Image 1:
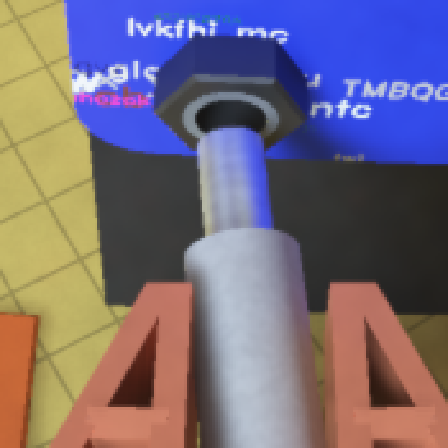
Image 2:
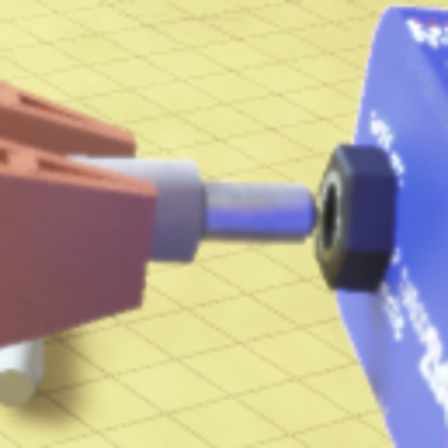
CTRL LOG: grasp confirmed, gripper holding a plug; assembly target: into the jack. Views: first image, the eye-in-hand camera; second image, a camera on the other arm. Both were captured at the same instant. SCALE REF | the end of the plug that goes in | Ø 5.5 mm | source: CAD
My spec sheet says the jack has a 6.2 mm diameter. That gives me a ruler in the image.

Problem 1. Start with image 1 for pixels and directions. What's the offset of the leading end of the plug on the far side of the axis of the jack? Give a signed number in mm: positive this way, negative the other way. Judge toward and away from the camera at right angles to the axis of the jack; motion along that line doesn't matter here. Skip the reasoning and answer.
0
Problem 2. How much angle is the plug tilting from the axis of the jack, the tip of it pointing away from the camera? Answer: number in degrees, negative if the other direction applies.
0
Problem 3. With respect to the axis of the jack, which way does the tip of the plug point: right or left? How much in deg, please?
Left, 6°
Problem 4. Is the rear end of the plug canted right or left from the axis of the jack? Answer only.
Right
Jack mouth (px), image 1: (230, 119)
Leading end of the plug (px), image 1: (229, 137)
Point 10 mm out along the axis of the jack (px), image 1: (228, 223)
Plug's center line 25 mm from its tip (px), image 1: (260, 423)
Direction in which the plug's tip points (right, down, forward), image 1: [-0.11, -0.79, 0.60]
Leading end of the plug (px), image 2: (310, 214)
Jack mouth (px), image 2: (330, 216)
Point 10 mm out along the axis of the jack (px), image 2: (218, 208)
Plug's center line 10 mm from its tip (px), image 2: (200, 212)
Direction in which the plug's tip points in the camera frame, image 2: [0.99, 0.02, 0.16]
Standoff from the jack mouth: 2 mm
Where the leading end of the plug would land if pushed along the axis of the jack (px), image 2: (329, 216)
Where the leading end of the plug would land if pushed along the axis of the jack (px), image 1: (229, 119)
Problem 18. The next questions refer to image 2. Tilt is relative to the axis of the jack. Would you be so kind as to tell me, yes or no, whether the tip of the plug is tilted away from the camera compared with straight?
Yes
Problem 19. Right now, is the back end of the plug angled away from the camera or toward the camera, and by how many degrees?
Toward the camera, 5 degrees
